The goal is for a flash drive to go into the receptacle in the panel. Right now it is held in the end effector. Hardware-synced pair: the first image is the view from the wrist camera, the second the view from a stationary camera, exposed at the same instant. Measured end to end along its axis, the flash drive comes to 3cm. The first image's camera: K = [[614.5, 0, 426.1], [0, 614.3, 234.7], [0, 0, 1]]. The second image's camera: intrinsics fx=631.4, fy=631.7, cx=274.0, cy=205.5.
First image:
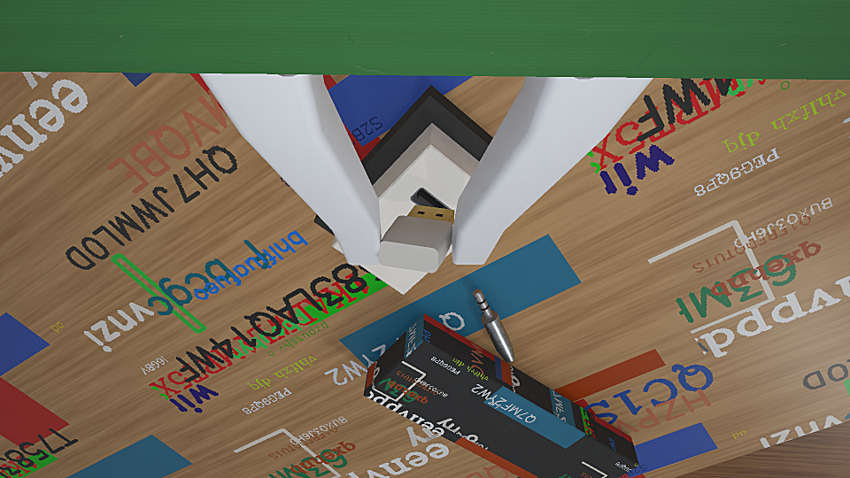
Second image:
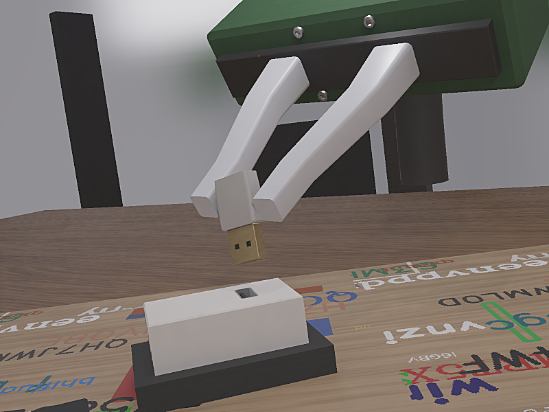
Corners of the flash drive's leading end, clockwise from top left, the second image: [232, 265], [259, 258], [267, 257], [241, 264]
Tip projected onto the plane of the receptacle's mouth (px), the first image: [435, 196]
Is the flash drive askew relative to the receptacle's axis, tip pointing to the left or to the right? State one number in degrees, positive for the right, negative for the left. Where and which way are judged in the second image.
2
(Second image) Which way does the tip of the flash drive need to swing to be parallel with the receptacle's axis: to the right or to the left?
Left
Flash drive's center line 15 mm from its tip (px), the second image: [242, 218]
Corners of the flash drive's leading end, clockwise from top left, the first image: [414, 204], [455, 209], [453, 224], [414, 218]
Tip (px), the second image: [250, 261]
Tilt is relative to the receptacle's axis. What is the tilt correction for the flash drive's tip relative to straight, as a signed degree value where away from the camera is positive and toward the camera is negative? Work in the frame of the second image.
+15°
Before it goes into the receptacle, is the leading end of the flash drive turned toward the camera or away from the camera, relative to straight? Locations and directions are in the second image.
toward
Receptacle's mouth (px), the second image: [246, 293]
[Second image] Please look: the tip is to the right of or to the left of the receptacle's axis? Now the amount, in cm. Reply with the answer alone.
0.28 cm right
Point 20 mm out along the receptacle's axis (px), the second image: [238, 234]
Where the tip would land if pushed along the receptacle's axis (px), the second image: [254, 290]
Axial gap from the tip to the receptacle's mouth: 1.01 cm
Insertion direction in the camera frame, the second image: [0.13, 0.98, 0.12]
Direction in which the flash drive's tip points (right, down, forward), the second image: [0.18, 0.97, -0.15]
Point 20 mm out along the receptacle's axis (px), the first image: [429, 242]
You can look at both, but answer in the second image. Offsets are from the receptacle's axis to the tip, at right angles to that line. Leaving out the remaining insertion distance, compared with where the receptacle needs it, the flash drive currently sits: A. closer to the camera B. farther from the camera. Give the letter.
B
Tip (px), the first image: [434, 214]
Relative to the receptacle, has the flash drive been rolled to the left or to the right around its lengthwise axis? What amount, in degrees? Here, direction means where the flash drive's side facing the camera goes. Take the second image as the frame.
39 degrees right
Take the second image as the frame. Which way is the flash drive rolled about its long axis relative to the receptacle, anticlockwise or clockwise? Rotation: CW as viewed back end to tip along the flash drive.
Anticlockwise
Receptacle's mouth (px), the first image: [431, 205]
